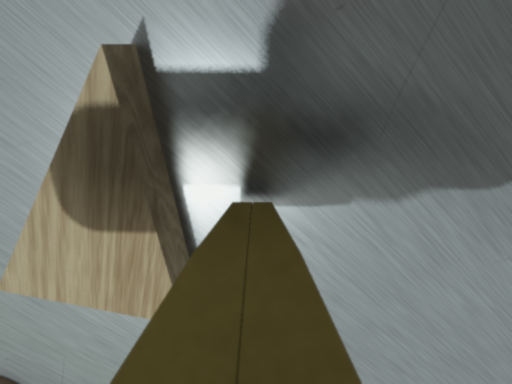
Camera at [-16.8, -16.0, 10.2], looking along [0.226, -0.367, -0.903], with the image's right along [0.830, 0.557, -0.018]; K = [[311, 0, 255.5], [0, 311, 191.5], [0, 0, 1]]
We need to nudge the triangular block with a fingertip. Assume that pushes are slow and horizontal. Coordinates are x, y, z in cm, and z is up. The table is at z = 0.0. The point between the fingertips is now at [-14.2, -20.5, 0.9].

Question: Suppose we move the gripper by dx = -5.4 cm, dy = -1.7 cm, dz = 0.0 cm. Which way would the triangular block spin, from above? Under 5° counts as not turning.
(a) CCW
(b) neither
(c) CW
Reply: a

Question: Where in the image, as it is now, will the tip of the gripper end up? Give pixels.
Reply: [84, 165]

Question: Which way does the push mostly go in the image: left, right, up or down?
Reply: left
